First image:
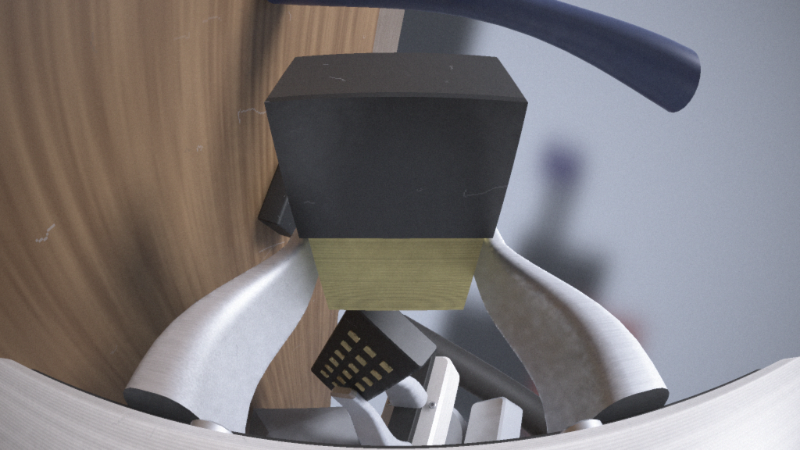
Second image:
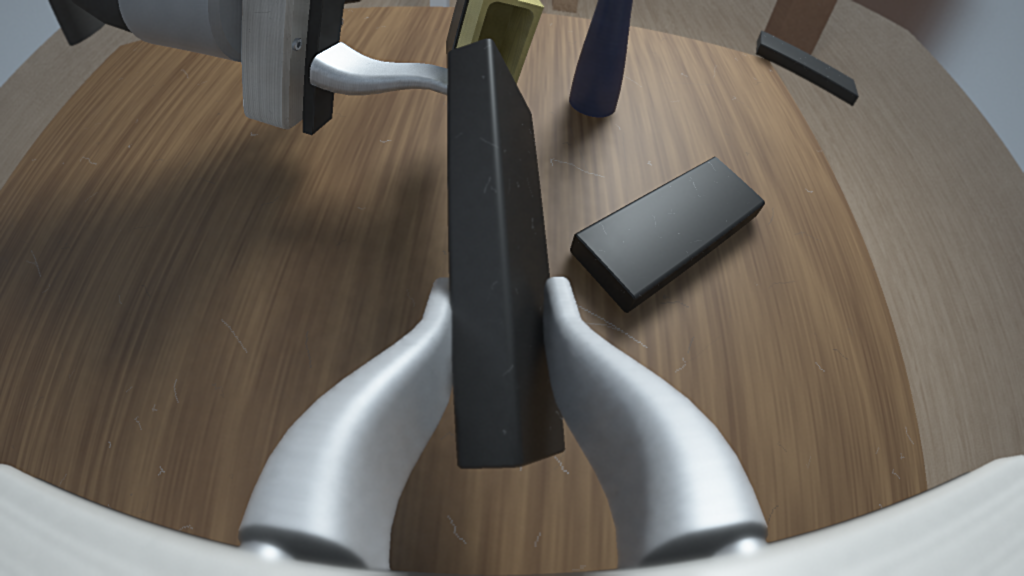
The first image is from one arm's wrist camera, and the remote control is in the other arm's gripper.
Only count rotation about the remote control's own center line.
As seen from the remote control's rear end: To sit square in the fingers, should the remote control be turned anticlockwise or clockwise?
clockwise
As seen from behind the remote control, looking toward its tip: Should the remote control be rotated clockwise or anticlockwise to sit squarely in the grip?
clockwise
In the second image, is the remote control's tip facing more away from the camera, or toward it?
away
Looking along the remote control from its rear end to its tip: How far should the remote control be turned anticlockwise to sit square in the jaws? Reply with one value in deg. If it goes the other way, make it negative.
-20
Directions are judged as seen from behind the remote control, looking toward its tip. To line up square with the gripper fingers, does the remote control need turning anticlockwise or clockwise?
clockwise
